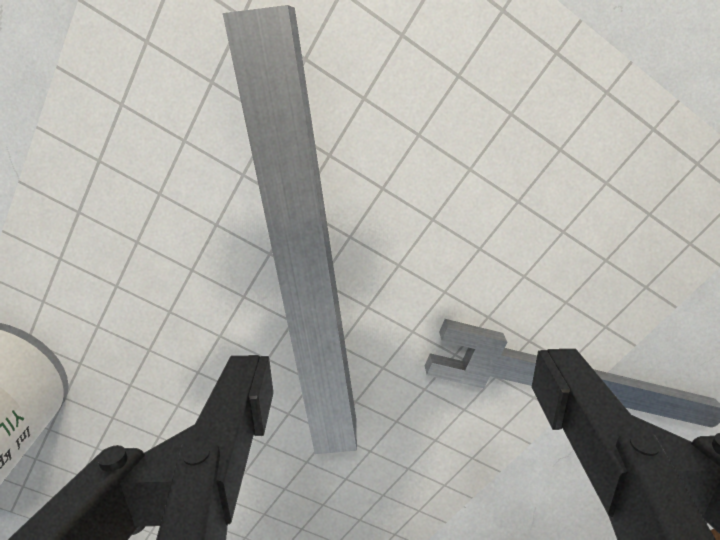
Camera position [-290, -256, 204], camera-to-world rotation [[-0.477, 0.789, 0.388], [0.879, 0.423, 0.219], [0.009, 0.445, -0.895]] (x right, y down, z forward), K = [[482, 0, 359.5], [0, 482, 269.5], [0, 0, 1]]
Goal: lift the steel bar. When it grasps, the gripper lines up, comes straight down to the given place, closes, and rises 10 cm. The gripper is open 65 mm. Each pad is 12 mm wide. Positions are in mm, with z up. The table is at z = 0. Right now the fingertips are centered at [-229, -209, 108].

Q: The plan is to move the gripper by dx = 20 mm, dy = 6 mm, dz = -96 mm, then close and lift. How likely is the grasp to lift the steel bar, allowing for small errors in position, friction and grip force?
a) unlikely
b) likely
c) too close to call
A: a
